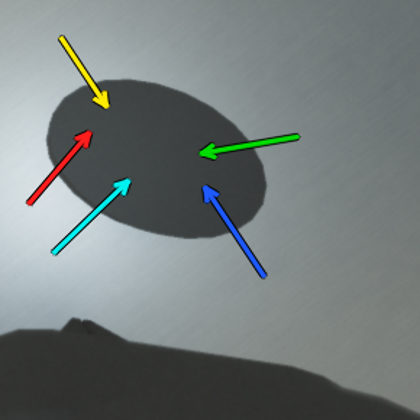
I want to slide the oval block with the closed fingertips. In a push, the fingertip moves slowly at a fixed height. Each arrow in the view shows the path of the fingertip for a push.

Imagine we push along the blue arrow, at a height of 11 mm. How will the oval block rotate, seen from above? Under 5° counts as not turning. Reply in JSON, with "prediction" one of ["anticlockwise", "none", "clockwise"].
{"prediction": "anticlockwise"}
